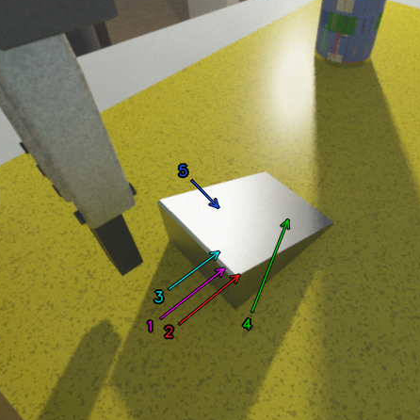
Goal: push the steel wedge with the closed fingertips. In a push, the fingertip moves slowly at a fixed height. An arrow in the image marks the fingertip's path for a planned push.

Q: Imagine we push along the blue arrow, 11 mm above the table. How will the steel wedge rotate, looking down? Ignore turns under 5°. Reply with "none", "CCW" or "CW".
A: none
